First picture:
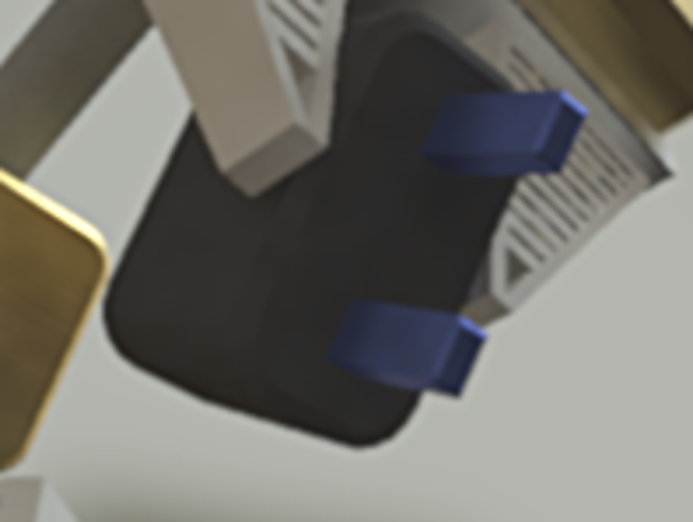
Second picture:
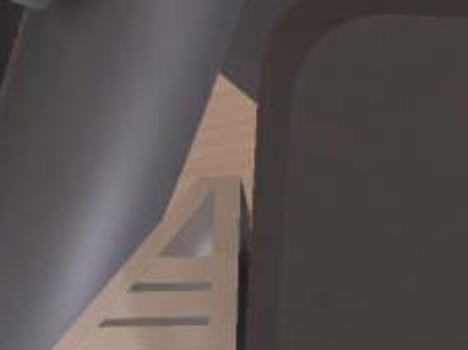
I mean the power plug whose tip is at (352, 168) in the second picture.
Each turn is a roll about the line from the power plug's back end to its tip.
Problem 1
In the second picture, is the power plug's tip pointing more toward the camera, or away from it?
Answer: Away
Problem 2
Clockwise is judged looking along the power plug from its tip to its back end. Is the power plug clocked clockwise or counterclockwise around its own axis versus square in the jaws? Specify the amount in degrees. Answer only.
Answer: Counterclockwise, 5 deg
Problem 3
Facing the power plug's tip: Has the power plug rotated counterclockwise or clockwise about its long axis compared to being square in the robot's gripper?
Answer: Counterclockwise
